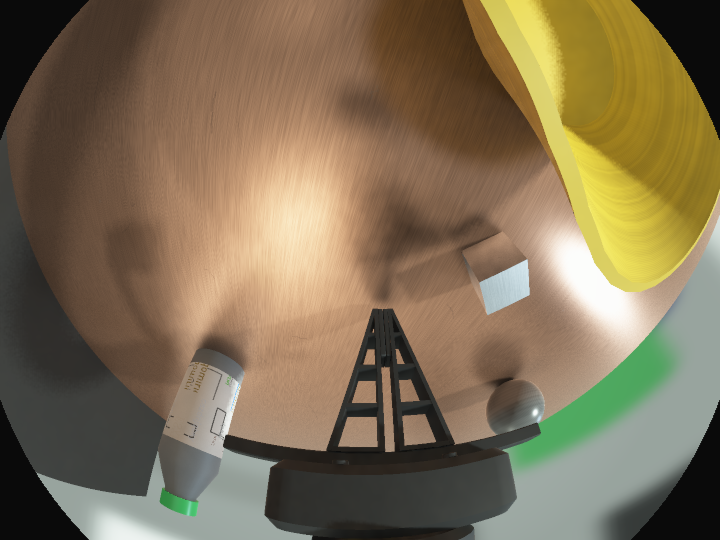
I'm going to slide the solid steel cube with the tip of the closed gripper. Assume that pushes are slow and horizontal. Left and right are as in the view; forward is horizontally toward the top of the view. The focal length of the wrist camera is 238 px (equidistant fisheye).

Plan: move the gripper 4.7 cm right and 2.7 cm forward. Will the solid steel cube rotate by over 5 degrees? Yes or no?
No
